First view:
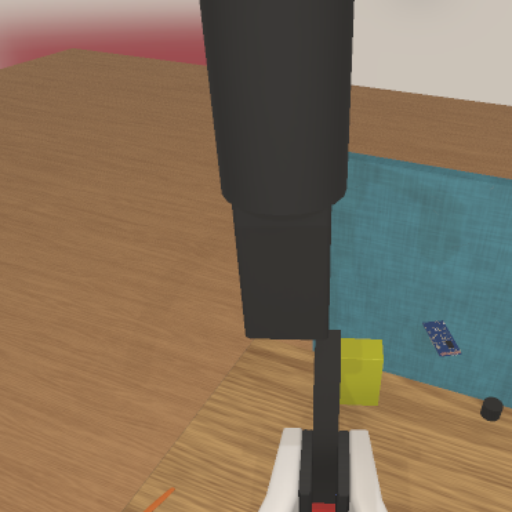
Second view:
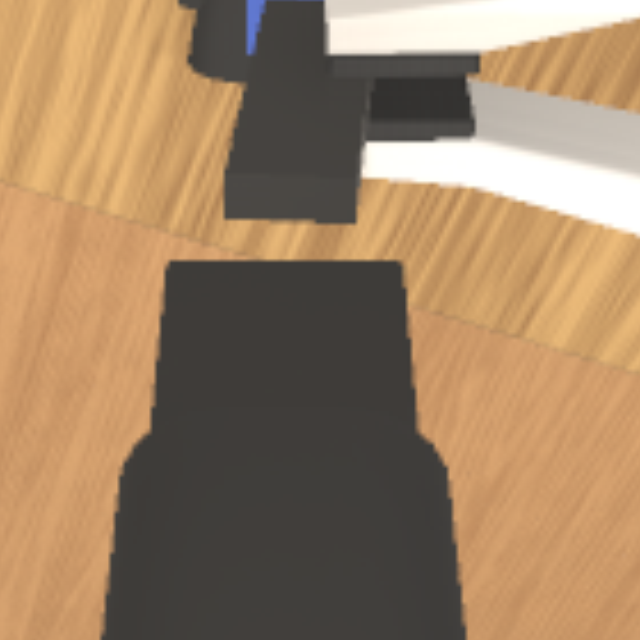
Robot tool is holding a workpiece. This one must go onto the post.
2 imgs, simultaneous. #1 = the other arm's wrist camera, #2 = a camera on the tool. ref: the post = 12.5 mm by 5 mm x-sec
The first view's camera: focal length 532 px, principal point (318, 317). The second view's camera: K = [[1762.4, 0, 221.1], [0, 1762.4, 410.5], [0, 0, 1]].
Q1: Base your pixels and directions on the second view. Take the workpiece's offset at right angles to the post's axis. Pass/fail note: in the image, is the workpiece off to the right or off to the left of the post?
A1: Off to the right
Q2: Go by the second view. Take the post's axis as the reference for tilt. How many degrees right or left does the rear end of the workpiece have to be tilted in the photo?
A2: 5° left.
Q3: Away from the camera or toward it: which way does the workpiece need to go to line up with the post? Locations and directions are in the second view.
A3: toward
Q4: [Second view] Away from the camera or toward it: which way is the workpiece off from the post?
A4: away
